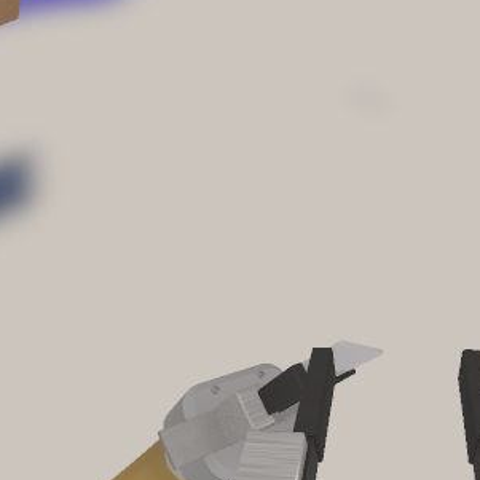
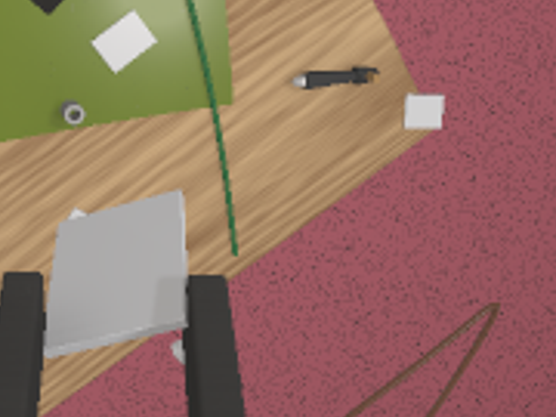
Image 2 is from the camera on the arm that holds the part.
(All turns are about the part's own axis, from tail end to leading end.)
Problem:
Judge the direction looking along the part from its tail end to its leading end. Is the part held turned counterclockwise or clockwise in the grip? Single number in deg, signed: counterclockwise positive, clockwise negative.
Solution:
22
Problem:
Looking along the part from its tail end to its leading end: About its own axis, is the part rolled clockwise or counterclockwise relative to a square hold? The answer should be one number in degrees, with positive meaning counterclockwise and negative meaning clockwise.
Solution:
22
